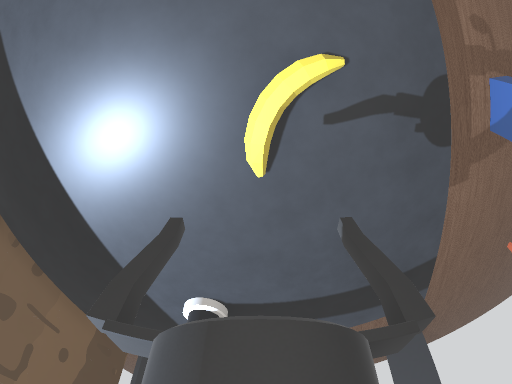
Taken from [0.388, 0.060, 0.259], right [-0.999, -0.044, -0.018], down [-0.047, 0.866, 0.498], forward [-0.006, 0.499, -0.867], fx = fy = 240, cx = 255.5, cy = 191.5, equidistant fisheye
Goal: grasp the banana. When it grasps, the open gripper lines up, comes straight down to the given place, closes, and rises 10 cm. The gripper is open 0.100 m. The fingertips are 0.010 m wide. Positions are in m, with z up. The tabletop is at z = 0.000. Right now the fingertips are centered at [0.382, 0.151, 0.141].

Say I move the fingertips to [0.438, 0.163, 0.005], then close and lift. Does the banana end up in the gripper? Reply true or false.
false

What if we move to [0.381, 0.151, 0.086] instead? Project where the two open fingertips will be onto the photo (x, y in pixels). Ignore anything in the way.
[202, 184] and [322, 184]

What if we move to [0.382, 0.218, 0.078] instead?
[208, 238] and [307, 238]

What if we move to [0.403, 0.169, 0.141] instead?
[159, 240] and [303, 242]

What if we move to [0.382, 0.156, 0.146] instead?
[182, 234] and [338, 234]
